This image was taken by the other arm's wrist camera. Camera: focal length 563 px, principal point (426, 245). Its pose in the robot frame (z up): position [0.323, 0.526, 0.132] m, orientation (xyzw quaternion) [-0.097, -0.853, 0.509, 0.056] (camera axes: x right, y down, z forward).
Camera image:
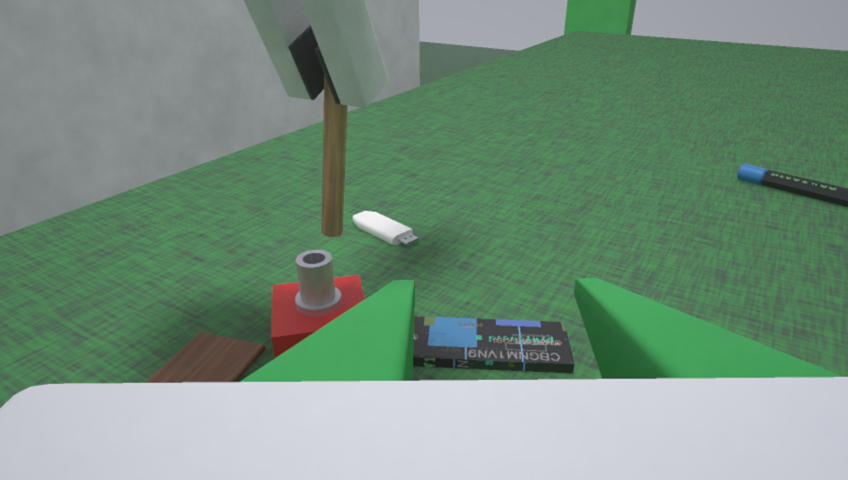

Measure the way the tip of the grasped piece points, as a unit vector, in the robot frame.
[0.10, -0.04, -0.99]

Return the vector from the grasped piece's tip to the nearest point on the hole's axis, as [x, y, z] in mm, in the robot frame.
[7.0, -9.4, 0.0]

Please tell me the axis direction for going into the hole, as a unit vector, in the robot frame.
[0.00, 0.00, -1.00]

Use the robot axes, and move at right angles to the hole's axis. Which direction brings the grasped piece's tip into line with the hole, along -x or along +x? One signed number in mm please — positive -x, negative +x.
-7.0

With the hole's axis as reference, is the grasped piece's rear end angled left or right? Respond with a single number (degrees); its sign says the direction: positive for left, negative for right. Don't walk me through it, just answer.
-6

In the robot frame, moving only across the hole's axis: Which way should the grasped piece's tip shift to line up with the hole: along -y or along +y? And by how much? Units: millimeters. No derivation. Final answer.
9.4 mm -y

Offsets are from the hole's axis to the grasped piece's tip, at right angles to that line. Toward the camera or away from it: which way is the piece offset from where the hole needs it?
Toward
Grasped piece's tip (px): (332, 232)
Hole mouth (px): (313, 258)
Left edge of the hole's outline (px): (302, 259)
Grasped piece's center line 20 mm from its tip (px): (333, 177)
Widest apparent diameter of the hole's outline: 23 px
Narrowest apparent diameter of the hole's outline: 11 px
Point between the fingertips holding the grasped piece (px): (337, 88)
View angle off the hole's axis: 61°
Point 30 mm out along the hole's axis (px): (305, 181)
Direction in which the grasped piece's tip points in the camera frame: [-0.11, 0.87, 0.49]
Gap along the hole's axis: 14.6 mm
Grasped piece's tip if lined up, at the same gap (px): (309, 222)
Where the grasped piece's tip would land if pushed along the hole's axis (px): (335, 268)
